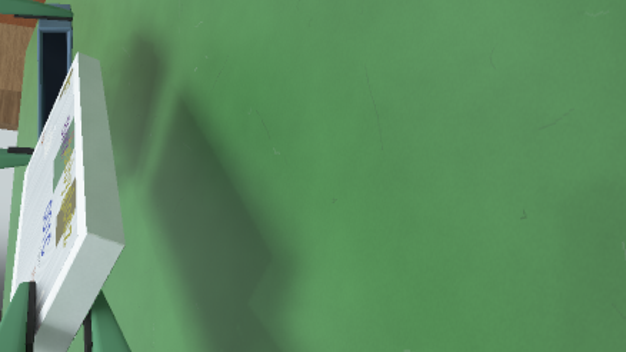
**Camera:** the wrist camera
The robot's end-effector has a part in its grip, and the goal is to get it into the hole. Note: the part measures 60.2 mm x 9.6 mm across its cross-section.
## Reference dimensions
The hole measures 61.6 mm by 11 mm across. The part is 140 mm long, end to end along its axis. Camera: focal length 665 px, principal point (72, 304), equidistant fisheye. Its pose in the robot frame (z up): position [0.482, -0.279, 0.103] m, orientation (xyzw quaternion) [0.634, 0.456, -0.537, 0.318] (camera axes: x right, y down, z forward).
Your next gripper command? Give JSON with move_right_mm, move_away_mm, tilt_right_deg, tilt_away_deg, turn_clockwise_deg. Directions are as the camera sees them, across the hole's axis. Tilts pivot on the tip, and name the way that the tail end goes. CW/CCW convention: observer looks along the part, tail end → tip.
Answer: {"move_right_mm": -2.7, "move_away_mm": -1.7, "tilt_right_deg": 0, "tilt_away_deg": -3, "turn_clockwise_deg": -22}
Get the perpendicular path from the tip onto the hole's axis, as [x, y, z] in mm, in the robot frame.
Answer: [-0.9, 0.9, 2.9]
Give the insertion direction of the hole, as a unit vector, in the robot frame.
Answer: [-0.85, -0.51, -0.11]
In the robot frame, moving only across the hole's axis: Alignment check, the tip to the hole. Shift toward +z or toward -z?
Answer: +z
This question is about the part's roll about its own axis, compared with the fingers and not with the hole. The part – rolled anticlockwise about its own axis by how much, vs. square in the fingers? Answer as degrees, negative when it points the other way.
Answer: -21.8
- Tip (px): (60, 118)
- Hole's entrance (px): (54, 98)
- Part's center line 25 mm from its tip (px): (59, 141)
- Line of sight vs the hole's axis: 17.4 deg
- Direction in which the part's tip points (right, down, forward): [-0.01, -0.62, 0.79]
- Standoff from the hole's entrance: 23 mm
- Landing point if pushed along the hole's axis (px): (60, 101)
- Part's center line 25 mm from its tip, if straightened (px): (60, 138)
